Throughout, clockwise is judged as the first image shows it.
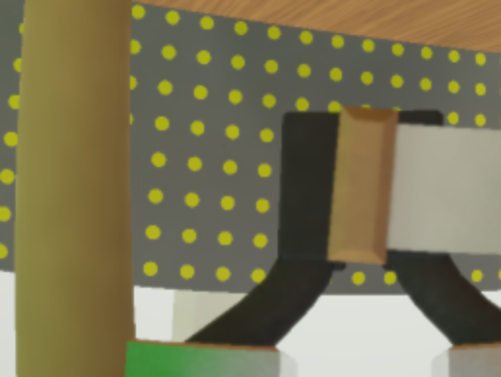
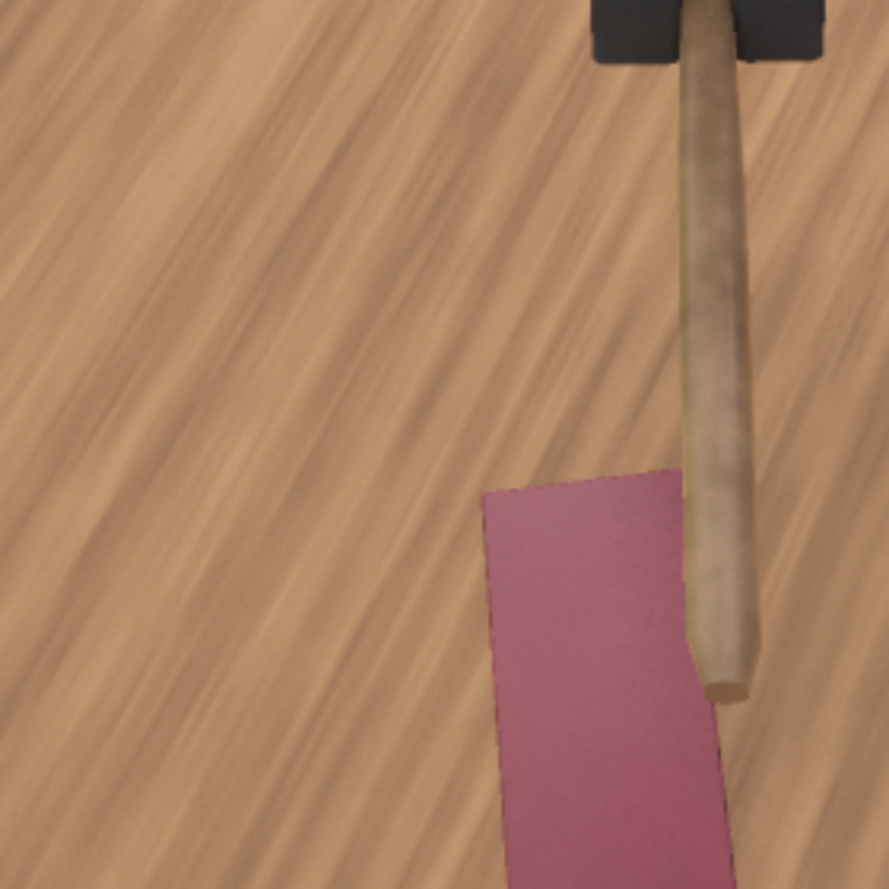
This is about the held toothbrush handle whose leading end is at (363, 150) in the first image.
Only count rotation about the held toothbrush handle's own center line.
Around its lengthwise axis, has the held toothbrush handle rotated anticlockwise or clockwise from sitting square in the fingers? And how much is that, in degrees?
5 deg clockwise
